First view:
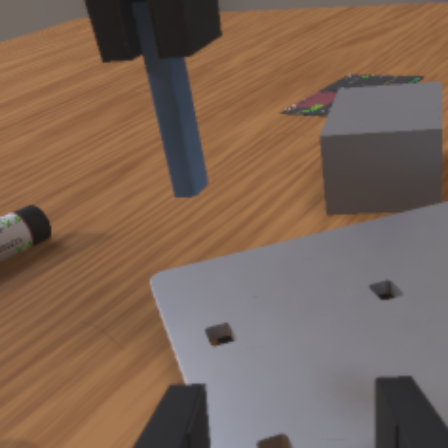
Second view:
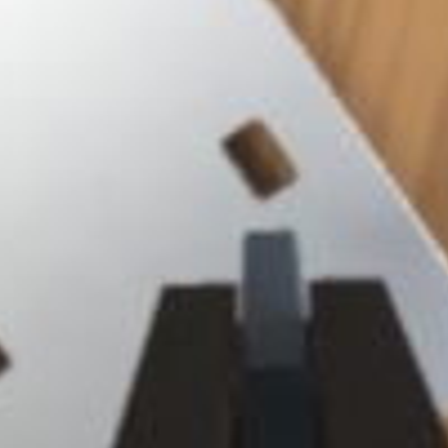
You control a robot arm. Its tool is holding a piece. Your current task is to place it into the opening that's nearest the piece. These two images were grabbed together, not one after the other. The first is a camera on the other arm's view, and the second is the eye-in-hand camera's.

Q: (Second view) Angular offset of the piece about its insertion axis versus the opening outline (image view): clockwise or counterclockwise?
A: clockwise
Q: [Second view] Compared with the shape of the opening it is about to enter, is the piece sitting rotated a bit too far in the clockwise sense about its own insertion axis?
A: Yes
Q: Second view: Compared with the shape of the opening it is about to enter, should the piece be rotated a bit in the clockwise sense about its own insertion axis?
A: No
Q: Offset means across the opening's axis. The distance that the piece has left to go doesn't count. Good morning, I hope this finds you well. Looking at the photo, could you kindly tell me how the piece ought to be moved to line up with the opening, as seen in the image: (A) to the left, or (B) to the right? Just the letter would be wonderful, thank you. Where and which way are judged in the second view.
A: A
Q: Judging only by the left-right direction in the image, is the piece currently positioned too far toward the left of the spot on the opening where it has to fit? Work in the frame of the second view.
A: No
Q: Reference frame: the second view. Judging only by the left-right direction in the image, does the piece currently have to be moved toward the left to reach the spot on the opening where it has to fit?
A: Yes
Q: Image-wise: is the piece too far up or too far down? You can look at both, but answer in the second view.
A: Too far down
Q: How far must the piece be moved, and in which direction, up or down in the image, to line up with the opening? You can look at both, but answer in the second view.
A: 2.9 mm up
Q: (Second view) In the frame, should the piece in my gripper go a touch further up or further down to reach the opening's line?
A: up
